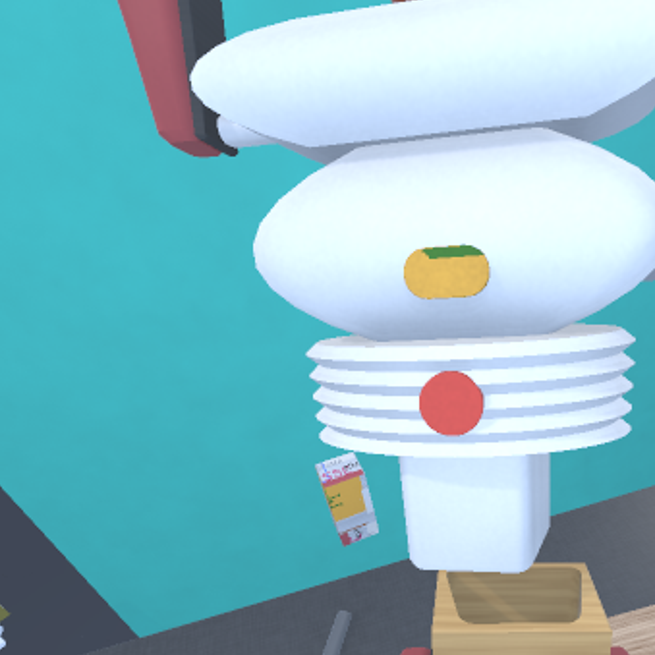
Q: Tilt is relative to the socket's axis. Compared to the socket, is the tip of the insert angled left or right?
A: Right.

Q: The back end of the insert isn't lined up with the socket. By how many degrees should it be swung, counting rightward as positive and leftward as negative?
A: +2°

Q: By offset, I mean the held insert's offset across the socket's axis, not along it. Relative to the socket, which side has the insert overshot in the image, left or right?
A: Left

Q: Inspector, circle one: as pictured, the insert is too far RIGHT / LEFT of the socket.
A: Left

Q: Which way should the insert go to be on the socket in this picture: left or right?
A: right

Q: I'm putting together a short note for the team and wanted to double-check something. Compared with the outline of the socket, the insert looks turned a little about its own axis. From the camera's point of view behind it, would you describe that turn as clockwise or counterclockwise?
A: Clockwise
